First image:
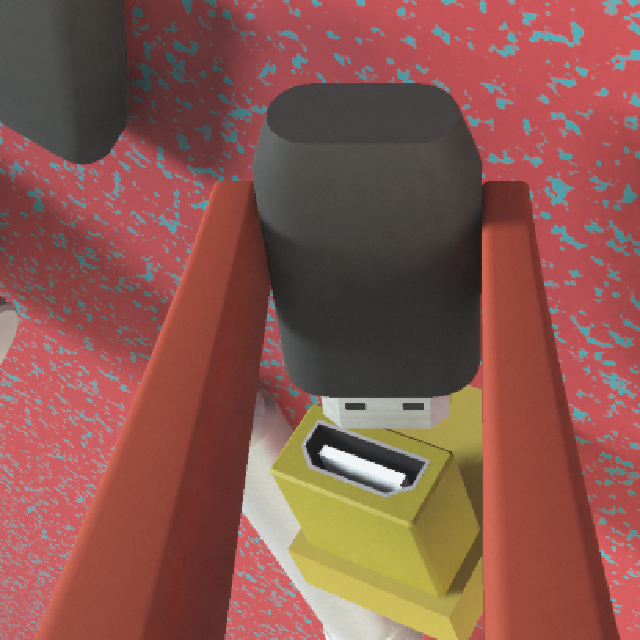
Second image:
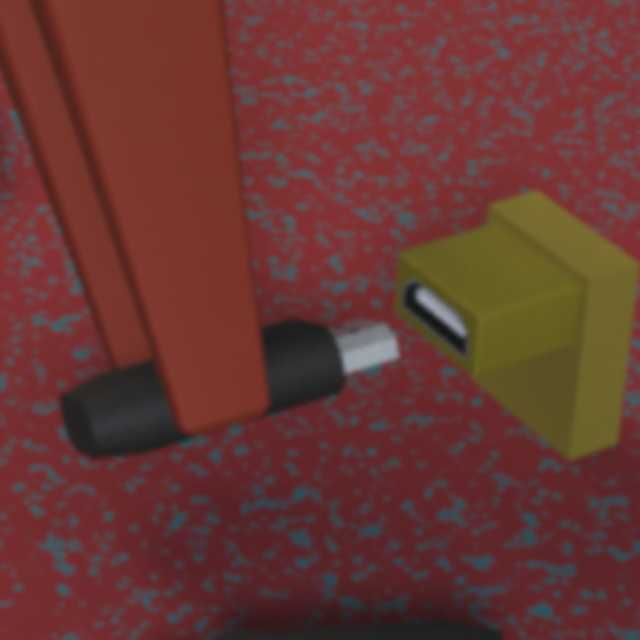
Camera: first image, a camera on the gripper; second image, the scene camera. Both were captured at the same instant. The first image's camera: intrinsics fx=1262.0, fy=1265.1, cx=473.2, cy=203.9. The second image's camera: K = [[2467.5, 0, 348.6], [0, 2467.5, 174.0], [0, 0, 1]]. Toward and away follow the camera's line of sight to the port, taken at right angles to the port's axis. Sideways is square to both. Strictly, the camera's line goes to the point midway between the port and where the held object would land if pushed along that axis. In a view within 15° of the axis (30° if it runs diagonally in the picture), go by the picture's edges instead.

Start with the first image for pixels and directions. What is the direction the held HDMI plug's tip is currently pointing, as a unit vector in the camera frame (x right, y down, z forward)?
[0.00, 0.71, 0.71]
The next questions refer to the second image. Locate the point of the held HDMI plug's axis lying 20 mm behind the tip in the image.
(244,376)
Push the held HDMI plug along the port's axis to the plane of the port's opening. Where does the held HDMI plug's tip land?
(418,323)
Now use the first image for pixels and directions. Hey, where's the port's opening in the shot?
(360,460)
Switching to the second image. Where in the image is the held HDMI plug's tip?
(378,336)
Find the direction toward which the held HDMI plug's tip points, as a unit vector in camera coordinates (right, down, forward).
[0.91, -0.25, 0.34]
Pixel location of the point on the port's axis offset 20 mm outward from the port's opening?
(312,353)
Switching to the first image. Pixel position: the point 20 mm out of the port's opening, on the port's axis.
(312,356)
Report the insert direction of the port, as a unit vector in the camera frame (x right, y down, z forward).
[0.18, 0.68, 0.71]
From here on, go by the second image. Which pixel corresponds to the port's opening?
(435,314)
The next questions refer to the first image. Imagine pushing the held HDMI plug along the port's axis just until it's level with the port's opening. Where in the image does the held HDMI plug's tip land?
(400,446)
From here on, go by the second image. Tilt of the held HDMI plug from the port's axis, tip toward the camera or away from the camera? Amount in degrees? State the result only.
toward, 10°
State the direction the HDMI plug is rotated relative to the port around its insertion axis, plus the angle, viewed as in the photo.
counterclockwise, 28°
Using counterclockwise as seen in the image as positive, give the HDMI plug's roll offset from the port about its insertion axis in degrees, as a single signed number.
28
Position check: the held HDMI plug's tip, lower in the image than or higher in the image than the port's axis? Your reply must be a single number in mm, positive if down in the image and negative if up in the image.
+0.5
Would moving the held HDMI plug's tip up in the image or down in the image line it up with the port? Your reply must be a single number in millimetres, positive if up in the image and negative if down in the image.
+0.5
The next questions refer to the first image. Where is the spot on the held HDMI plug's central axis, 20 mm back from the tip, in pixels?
(377,293)
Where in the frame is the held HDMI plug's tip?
(387,412)
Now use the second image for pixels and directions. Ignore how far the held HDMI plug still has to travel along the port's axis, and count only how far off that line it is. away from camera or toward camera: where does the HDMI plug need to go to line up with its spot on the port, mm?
toward camera, 4.9 mm
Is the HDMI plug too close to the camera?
No.
